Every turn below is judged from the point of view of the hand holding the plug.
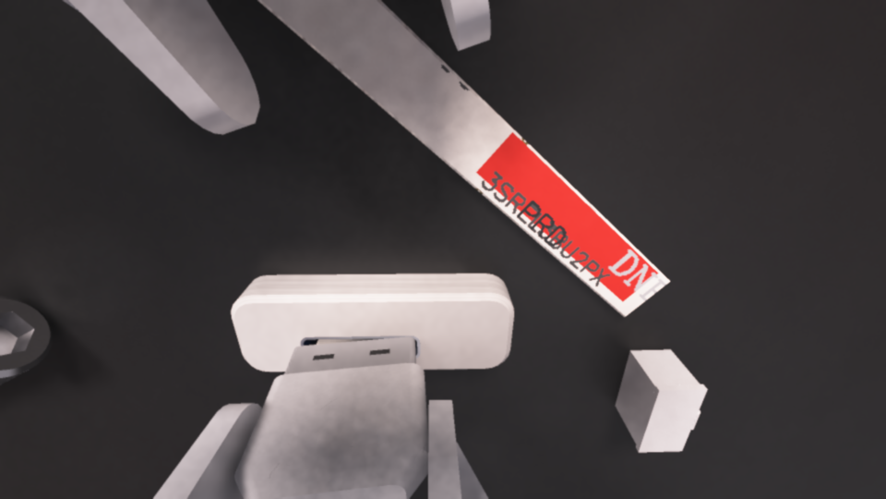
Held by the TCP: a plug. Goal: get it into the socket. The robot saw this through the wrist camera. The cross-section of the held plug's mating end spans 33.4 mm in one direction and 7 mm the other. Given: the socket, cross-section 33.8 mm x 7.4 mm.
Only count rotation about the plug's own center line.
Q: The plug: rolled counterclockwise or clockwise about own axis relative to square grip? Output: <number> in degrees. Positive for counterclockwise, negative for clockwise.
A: +2

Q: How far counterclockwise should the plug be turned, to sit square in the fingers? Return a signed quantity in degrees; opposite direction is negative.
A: -2
